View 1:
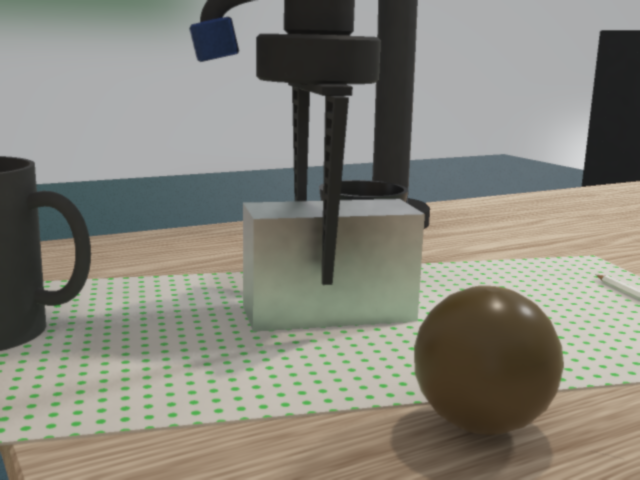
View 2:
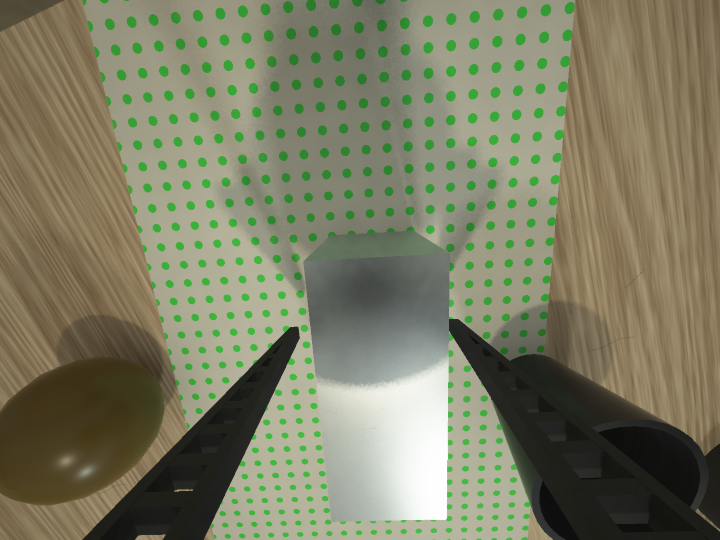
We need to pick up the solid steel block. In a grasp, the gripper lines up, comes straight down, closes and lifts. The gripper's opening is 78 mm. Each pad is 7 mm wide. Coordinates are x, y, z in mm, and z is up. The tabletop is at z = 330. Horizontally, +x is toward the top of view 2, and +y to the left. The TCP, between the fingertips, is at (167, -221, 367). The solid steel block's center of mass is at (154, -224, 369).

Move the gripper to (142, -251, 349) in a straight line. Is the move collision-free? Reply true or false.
false
